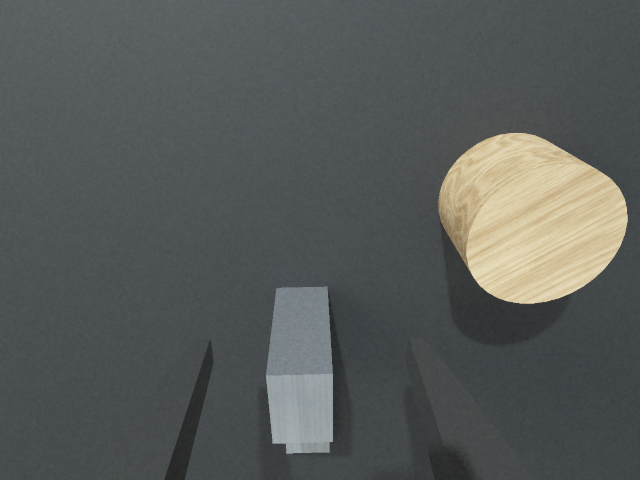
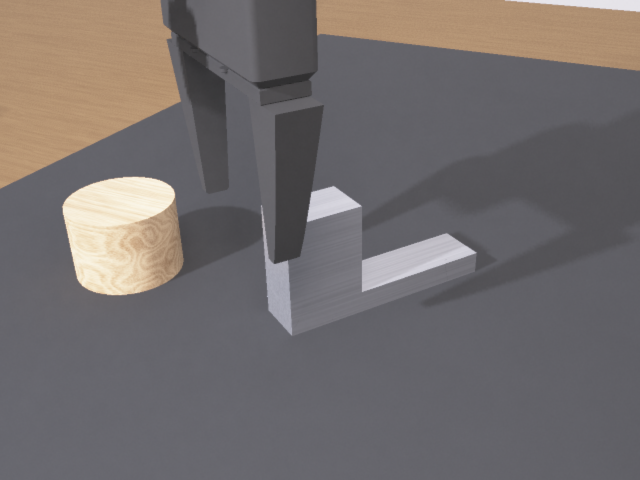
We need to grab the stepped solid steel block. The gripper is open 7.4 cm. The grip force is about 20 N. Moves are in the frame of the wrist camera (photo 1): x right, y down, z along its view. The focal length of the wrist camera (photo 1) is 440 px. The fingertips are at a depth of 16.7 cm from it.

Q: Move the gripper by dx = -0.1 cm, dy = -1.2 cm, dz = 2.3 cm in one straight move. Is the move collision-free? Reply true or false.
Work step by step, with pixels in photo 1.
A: Path of the gripper's tip: (310, 349) to (310, 307)
Height above the table: 5.8 cm to 3.2 cm
Nothing is in the way.
Answer: true

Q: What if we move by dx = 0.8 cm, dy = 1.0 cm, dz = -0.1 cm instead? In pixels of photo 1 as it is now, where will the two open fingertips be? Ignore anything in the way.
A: (232, 376) and (427, 375)

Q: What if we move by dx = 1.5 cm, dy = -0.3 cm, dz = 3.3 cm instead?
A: (262, 326) and (424, 325)
